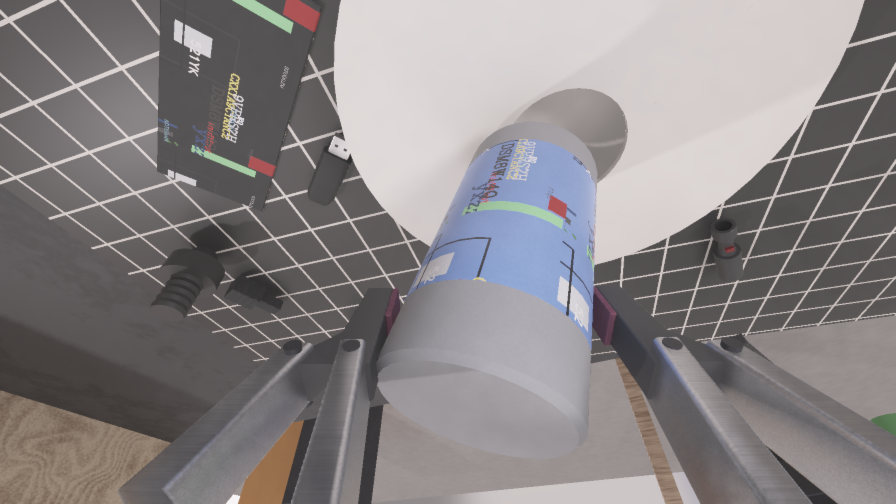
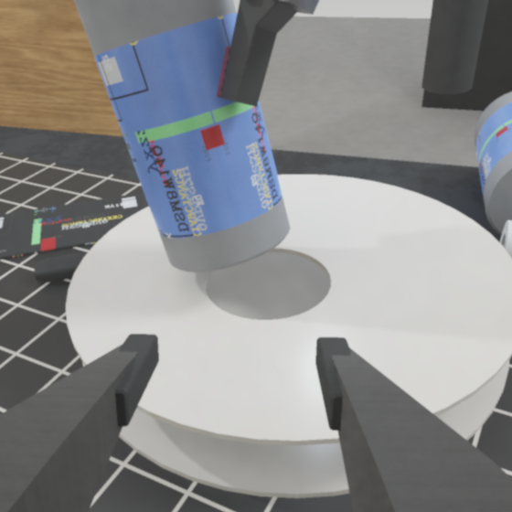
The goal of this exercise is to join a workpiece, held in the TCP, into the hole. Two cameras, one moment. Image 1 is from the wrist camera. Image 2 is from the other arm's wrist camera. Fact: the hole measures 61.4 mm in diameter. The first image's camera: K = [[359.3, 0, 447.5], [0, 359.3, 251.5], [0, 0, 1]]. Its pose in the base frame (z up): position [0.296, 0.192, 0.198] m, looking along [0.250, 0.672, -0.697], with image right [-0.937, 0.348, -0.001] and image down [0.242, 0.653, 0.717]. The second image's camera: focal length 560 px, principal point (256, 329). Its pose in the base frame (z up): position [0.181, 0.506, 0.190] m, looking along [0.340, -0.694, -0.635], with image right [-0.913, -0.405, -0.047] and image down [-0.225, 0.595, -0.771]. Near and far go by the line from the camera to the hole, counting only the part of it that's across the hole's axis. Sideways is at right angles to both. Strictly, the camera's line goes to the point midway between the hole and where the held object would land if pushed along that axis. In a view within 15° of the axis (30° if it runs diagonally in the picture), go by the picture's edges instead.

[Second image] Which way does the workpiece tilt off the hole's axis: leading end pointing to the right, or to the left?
right

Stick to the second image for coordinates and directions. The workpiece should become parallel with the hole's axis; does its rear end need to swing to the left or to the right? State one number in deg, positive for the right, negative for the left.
12

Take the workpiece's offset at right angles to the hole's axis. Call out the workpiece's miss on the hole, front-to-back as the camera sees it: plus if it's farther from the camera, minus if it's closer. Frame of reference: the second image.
+8.6 mm

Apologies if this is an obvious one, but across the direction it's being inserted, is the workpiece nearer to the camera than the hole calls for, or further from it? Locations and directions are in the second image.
further

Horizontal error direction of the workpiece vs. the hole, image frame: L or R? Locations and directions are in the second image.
L

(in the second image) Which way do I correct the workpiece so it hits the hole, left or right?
right

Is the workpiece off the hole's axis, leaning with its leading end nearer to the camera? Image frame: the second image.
yes

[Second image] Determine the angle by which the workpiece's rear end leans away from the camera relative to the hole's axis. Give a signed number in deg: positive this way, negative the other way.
12

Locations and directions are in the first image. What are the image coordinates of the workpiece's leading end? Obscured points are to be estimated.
(530, 178)

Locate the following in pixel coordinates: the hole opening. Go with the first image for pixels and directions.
(563, 150)

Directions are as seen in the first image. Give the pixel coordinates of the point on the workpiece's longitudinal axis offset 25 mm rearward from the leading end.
(522, 210)

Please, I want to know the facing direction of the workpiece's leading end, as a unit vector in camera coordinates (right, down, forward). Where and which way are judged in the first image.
[0.29, -0.69, 0.66]

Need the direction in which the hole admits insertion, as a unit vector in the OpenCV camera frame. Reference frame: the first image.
[0.00, -0.72, 0.70]

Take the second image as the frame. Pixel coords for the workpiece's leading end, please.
(230, 246)

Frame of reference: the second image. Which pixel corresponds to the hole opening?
(267, 280)

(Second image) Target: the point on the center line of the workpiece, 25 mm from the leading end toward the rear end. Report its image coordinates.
(215, 196)

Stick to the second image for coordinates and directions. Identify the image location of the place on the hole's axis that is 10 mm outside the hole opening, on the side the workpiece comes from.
(267, 263)

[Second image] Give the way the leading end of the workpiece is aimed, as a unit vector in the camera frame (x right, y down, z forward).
[0.26, 0.85, 0.45]

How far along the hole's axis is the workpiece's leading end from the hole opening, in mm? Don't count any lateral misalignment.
15.6 mm

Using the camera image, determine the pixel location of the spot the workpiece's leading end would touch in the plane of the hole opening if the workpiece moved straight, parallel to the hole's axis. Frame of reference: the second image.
(232, 273)

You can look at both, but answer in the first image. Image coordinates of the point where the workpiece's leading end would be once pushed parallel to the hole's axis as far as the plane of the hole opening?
(526, 161)

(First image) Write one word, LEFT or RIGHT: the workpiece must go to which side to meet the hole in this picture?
RIGHT
